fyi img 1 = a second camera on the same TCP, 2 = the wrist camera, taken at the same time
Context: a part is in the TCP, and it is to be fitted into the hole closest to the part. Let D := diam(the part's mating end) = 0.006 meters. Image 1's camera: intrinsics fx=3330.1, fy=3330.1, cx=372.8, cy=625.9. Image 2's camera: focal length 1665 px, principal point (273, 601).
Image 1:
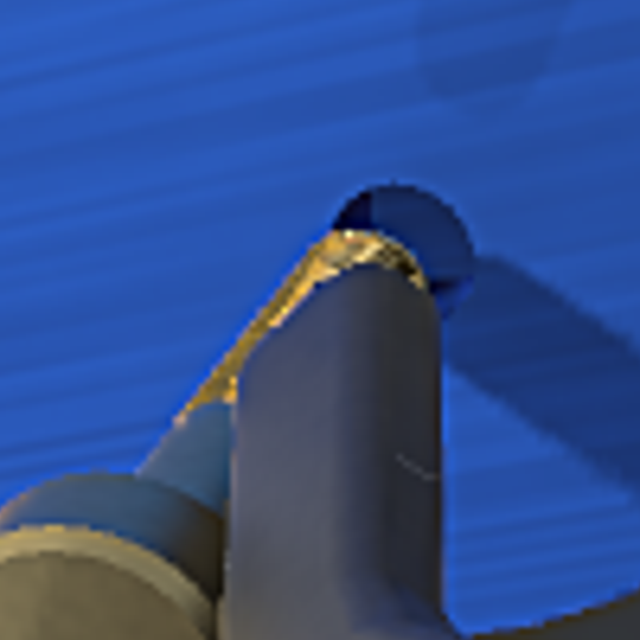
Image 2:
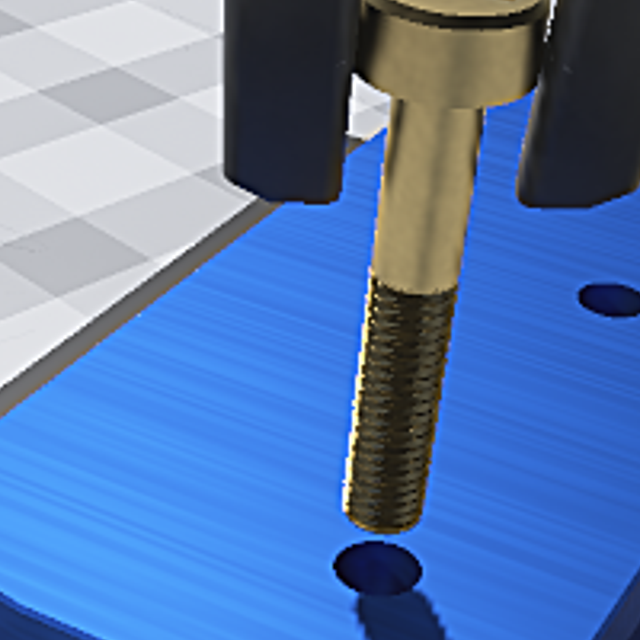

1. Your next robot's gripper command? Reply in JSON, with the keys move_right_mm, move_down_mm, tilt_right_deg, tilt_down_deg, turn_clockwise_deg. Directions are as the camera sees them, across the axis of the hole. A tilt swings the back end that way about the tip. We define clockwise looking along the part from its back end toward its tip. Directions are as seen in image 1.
{"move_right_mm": 0.2, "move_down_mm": 0.1, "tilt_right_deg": -2, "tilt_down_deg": 0, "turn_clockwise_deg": 0}
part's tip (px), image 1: (364, 294)
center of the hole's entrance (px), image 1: (400, 258)
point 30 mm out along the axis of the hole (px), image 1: (179, 526)
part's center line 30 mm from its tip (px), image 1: (155, 584)
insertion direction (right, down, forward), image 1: [0.27, -0.41, 0.87]
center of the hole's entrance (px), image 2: (377, 568)
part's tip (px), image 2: (382, 511)
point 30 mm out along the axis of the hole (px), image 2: (416, 198)
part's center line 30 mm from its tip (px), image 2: (435, 125)
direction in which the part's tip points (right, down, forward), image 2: [-0.06, 0.75, 0.66]
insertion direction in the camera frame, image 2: [-0.04, 0.77, 0.64]
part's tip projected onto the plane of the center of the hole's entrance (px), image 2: (376, 566)
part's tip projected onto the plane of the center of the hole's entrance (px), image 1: (396, 255)
